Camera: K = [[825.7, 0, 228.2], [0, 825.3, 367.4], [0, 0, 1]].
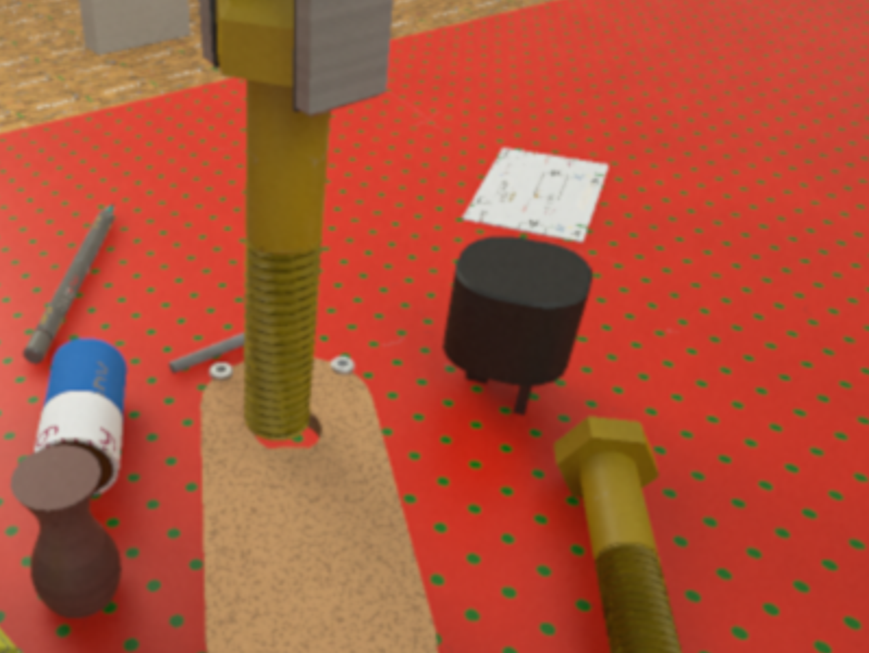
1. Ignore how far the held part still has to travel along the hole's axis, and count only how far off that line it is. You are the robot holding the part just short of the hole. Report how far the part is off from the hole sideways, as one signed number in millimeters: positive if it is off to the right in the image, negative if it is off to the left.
-2.6 mm
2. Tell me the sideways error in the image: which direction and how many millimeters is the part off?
Left, 2.6 mm
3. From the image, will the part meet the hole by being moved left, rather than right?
No
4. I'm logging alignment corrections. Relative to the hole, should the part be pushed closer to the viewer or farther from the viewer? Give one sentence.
It should be pushed closer to the viewer.
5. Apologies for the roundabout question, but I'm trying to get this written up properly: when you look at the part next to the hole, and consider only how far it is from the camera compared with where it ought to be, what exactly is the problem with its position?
It's too far from the camera
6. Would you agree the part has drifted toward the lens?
No
